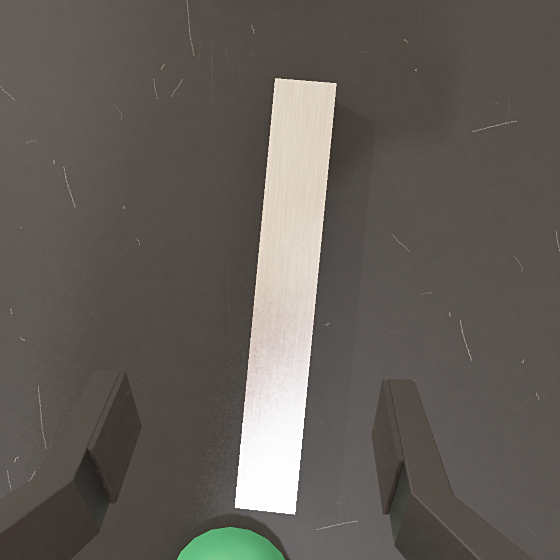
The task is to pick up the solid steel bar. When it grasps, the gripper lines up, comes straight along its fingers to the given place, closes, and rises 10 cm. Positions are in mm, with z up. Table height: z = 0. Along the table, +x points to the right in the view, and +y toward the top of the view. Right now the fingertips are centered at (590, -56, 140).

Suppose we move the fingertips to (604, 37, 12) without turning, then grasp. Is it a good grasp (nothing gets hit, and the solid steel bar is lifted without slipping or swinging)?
No.

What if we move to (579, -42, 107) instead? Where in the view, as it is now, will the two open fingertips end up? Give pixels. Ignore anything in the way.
(136, 333) and (325, 339)

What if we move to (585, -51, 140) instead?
(116, 379) and (357, 387)

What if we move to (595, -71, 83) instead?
(197, 397) and (362, 402)
